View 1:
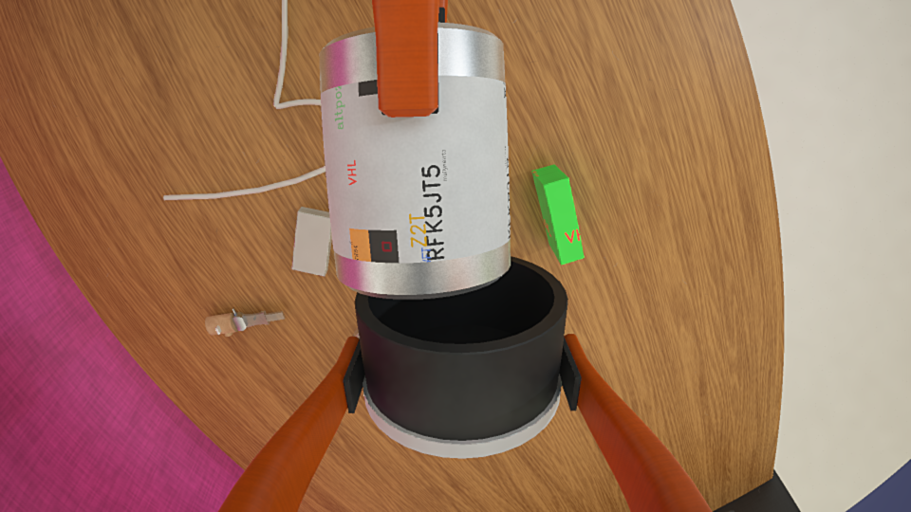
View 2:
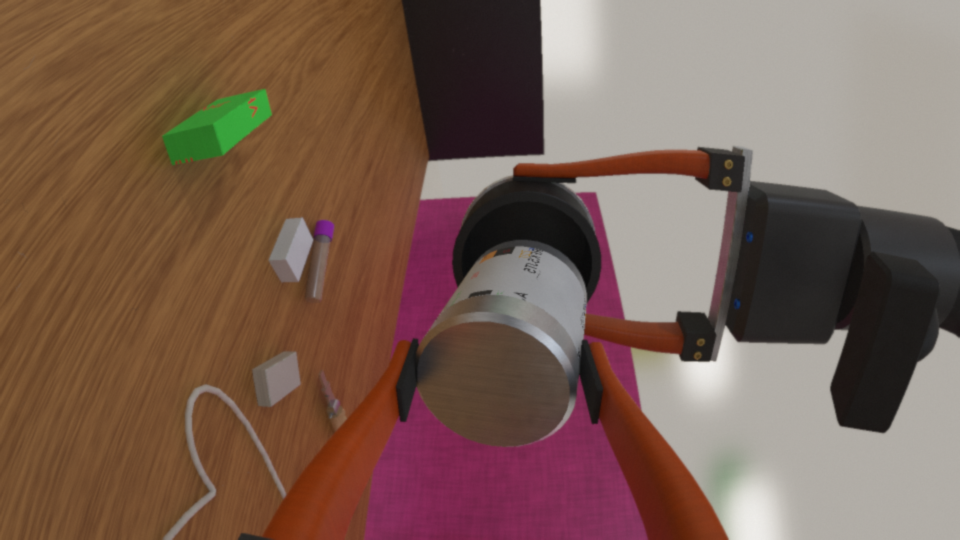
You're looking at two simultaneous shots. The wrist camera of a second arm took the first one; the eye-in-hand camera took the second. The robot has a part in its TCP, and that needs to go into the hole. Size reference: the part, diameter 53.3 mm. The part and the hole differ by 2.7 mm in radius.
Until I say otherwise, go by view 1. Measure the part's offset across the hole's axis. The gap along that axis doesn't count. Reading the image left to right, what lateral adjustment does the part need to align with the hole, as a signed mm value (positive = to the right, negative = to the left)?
+11.5 mm

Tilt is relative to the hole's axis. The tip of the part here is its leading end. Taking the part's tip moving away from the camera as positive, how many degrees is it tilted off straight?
-8.1°

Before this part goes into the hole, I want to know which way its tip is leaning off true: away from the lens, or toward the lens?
Toward the lens
